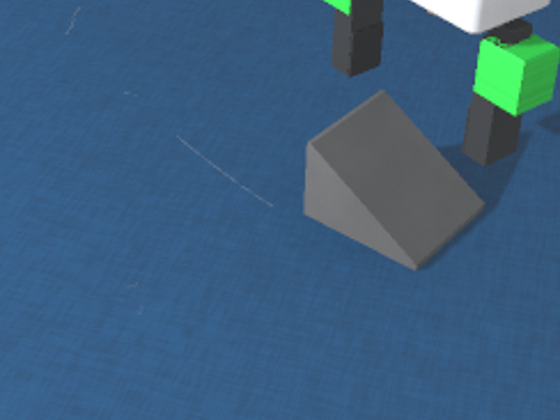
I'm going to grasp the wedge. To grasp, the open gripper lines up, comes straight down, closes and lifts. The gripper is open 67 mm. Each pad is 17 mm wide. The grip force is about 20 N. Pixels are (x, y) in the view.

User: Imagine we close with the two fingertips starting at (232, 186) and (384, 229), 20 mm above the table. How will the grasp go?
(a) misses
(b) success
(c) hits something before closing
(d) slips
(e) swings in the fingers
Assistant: a
